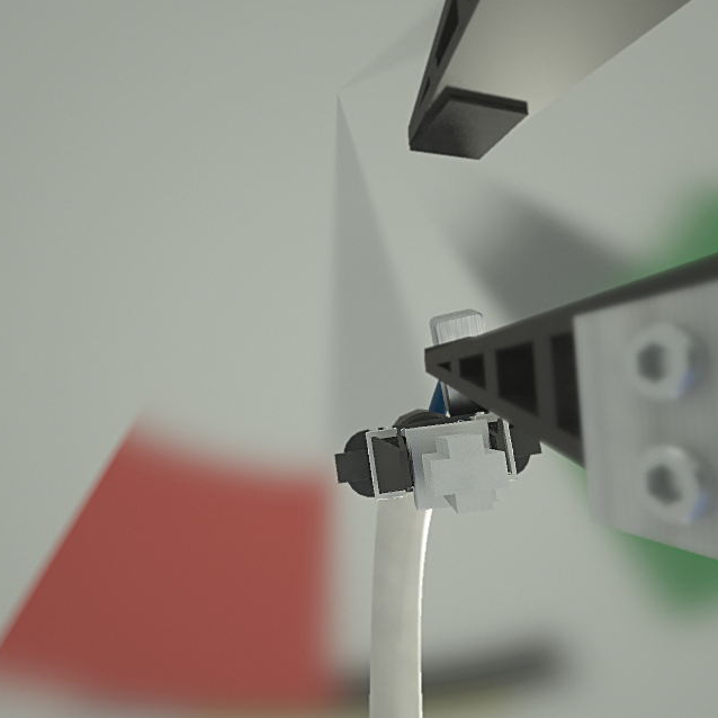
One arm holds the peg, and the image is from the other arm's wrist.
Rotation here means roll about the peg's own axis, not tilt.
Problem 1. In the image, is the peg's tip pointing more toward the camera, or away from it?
Toward
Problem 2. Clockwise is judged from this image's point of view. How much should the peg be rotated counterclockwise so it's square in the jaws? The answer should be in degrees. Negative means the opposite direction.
1
